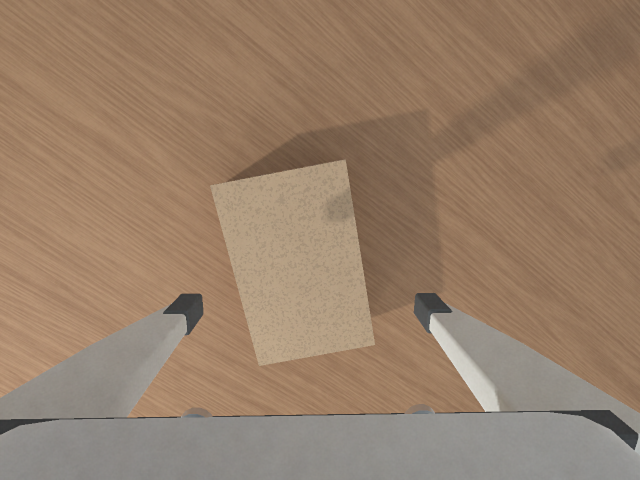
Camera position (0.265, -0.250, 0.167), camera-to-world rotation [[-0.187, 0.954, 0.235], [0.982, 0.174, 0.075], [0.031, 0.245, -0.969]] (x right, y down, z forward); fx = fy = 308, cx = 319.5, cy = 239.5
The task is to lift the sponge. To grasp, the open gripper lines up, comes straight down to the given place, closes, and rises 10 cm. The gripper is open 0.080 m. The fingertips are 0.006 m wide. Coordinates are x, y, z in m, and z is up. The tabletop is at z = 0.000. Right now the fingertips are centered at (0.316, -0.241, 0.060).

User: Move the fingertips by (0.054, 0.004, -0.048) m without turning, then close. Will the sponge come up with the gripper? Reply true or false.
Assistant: false

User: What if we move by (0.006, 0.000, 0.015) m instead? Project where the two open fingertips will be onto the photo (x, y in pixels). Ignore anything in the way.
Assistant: (186, 341) and (424, 339)

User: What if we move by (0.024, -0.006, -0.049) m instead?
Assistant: (217, 301) and (363, 300)
